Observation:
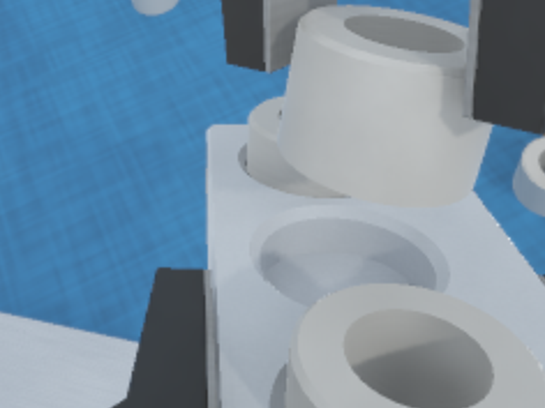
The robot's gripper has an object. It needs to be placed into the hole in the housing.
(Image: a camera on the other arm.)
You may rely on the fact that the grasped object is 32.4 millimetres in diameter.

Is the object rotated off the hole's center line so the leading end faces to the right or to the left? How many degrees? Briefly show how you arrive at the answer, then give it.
Leading end at (373, 155)
20 mm back along its center line: (400, 43)
If it were straight, that would be at (386, 41)
The difference has a component of 14.1 px to the right
At about 6.63 px/mm, that's 14.1 / 6.63 = 2.1 mm
Its rear end leans asin(2.1 / 20) = 6° that way, so its leading end points to the left
Answer: 6° left

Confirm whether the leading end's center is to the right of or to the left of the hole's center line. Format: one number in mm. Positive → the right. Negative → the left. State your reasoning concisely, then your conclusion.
Leading end at (373, 155), hole at (346, 254)
Gap along the axis ≈ 23.7 mm
Pushed straight in, it lands at (358, 274)
Its miss has a component of 14.3 px to the right
Scale that way ≈ 5.62 px/mm
Offset = 14.3 / 5.62 = 2.5 mm
Answer: +2.5

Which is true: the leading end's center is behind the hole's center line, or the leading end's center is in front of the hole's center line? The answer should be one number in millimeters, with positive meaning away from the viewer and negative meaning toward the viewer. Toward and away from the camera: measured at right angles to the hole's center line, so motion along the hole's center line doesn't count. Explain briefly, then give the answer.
Leading end at (373, 155), hole at (346, 254)
Gap along the axis ≈ 23.7 mm
Pushed straight in, it lands at (358, 274)
Its miss has a component of 17.6 px toward the viewer
Scale that way ≈ 3.07 px/mm
Offset = 17.6 / 3.07 = 5.7 mm
Answer: -5.7

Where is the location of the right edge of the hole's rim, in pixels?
(438, 269)

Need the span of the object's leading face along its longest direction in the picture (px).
202

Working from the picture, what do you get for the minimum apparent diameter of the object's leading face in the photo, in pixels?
80

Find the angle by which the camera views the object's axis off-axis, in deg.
66

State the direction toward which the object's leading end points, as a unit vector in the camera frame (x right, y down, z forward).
[-0.11, 0.92, 0.38]
